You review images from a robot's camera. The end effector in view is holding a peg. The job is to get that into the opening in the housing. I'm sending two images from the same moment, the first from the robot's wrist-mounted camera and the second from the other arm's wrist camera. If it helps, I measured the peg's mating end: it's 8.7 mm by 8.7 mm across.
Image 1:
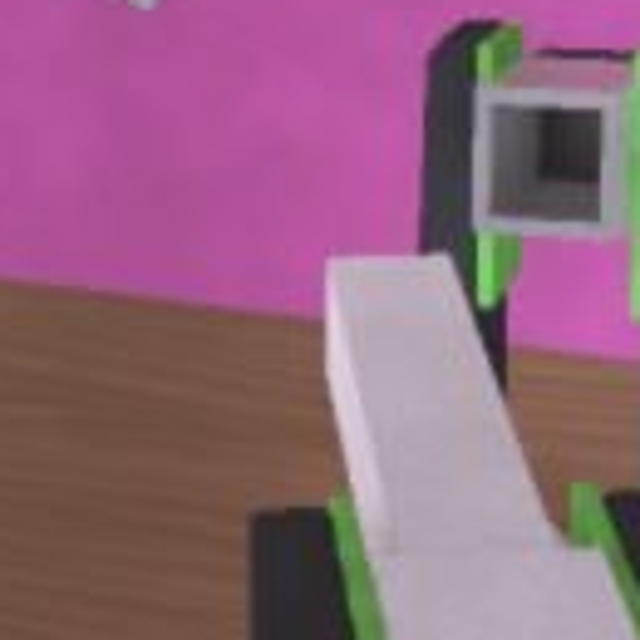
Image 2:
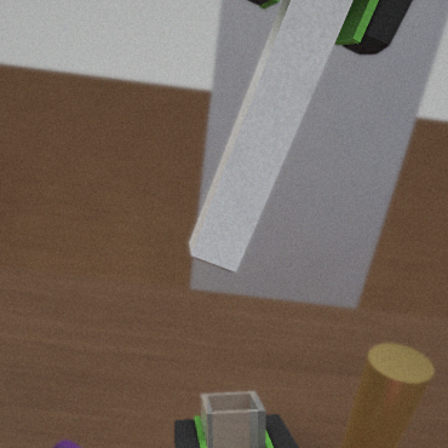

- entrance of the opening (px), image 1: (545, 163)
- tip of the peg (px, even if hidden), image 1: (386, 310)
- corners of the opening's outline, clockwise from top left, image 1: (490, 103), (603, 109), (599, 223), (488, 216)
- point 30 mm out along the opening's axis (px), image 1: (453, 233)
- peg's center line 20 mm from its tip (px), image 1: (419, 426)
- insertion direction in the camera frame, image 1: [0.26, -0.27, 0.92]
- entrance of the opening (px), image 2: (231, 402)
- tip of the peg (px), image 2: (210, 259)
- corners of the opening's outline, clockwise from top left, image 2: (207, 395), (250, 393), (258, 408), (212, 411)
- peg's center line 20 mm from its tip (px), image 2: (254, 151)
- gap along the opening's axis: 30.6 mm
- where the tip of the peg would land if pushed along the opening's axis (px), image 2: (213, 413)
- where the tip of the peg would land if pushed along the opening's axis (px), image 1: (488, 230)
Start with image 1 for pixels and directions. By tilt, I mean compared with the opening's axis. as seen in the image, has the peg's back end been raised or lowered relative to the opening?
it's been lowered.
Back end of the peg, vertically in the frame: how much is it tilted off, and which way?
8.8°, down
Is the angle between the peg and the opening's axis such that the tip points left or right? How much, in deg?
21.9° left
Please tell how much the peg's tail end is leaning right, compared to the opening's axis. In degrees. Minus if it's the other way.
21.9
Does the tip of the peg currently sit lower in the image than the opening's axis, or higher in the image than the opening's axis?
lower
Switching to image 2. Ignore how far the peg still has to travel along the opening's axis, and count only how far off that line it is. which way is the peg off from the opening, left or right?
left
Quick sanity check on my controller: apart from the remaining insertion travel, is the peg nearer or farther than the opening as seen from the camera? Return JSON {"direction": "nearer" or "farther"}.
{"direction": "nearer"}
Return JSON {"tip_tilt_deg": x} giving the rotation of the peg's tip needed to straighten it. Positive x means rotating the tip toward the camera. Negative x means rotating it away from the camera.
{"tip_tilt_deg": 6.2}
